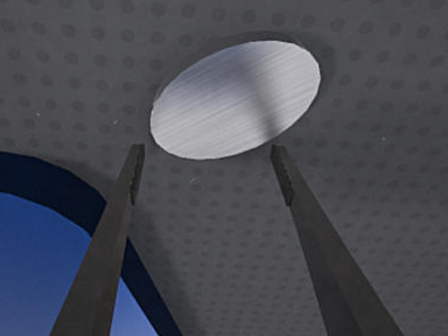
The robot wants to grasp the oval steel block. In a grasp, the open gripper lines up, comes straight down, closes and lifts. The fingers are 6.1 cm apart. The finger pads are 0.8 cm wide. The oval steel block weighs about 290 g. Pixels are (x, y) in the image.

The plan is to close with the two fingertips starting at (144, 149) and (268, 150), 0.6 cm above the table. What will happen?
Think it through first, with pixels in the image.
Way in: clear.
The fingers overlap it by 0.7 cm from their tips.
They only catch its edge, so the first finger pushes it aside.
Answer: A finger catches its edge, and pushes it aside.
